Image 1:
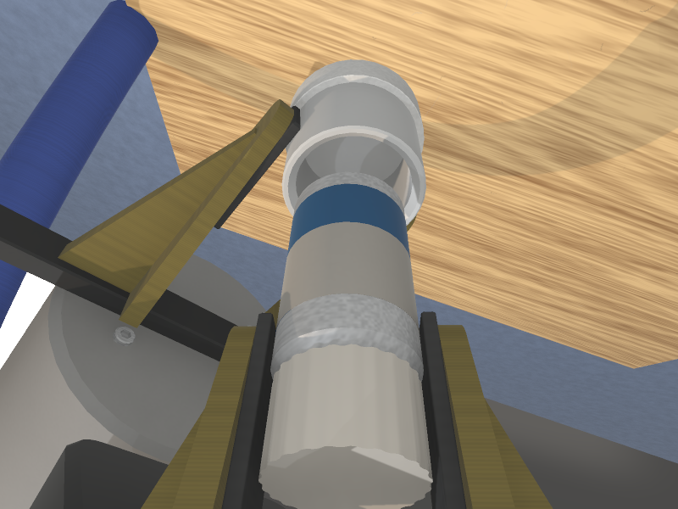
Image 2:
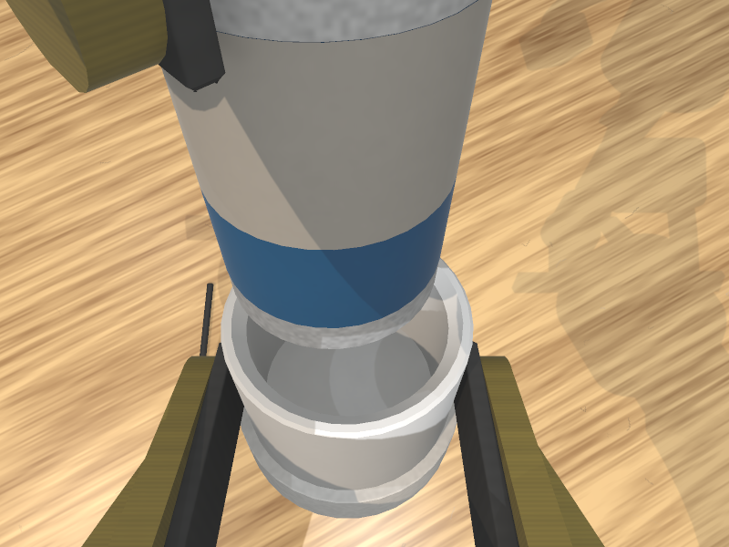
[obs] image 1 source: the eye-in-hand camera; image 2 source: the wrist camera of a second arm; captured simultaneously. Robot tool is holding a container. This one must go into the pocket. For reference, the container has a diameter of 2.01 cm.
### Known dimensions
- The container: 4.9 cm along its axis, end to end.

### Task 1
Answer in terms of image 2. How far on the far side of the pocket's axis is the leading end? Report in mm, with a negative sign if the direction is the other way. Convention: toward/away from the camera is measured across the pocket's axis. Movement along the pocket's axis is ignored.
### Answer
0.2

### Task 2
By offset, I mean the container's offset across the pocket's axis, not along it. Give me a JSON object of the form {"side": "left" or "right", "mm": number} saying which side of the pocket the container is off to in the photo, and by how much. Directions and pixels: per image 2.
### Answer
{"side": "left", "mm": 1.2}

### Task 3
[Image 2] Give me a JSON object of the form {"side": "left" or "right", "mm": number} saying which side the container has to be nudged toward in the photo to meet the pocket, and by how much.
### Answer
{"side": "right", "mm": 1.2}
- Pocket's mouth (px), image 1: (353, 192)
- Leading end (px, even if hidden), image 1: (349, 212)
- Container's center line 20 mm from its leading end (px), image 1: (348, 292)
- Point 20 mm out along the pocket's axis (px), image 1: (353, 262)
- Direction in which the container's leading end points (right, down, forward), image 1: [0.02, -0.68, 0.73]
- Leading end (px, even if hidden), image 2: (334, 272)
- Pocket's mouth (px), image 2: (347, 313)
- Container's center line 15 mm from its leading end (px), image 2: (328, 154)
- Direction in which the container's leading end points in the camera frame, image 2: [-0.01, 0.61, 0.79]
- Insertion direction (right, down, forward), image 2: [-0.01, 0.61, 0.79]
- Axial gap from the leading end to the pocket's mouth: 7.4 mm
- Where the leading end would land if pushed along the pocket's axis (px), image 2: (337, 312)
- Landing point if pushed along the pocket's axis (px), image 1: (349, 188)

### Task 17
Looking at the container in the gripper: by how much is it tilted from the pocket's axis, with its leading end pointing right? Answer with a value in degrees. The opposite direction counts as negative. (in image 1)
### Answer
0

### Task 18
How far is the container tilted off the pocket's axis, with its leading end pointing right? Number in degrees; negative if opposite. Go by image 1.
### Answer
0
